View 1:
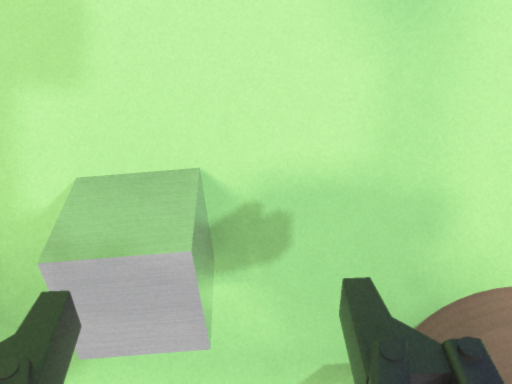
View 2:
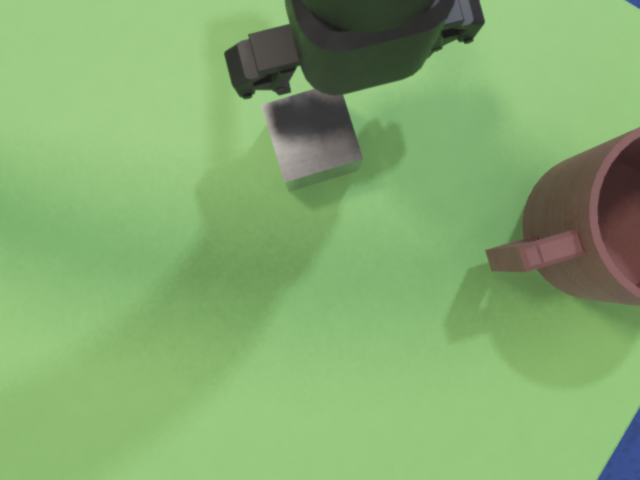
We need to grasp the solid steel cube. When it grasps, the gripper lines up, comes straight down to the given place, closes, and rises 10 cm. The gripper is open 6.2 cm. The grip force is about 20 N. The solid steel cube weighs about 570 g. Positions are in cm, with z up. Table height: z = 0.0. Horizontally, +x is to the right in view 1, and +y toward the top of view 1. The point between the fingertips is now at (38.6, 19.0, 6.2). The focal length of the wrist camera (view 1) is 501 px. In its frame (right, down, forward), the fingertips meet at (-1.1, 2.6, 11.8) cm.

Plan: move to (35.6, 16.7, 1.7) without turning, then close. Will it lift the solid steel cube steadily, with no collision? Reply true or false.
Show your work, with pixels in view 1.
Open fingertips: (32, 255) and (220, 247)
Their height above the table: 1.7 cm
Way in: clear.
The fingers overlap it by 2.5 cm from their tips.
Width at the pads: 4.2 cm
Once gripped, the pads press on it head-on.
Weight: about 570 g
Center of mass: (141, 260), 0.1 cm horizontally from the middle of where it's gripped
The pads can hold that.
Answer: true

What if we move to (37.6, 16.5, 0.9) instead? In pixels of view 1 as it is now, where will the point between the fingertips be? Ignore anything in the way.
(190, 238)

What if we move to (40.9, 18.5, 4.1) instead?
(298, 255)
